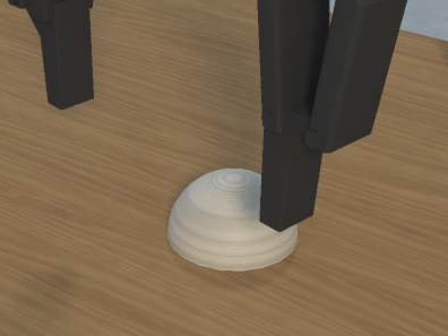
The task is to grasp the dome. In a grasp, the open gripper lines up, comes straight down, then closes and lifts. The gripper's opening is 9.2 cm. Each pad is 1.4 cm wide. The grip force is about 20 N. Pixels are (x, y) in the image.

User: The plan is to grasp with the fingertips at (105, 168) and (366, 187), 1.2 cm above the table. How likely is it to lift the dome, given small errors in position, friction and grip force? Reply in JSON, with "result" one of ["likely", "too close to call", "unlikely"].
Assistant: {"result": "unlikely"}
